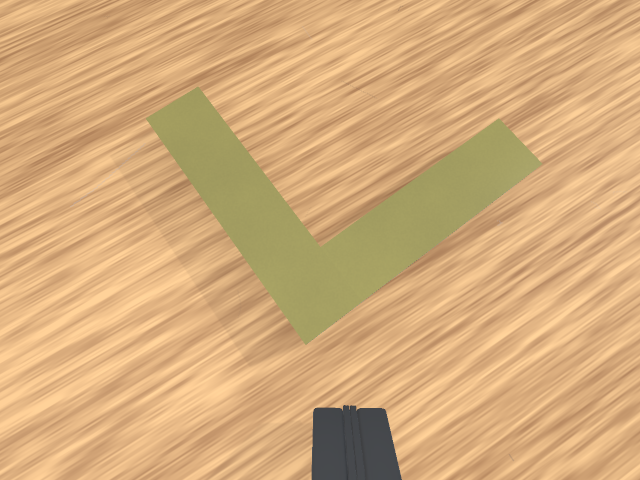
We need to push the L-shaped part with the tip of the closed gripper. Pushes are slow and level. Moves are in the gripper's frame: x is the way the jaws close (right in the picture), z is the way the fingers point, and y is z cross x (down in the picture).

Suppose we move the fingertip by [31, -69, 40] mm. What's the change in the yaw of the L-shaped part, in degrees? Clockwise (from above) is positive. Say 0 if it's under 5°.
-17

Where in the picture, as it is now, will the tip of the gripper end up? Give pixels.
[430, 190]
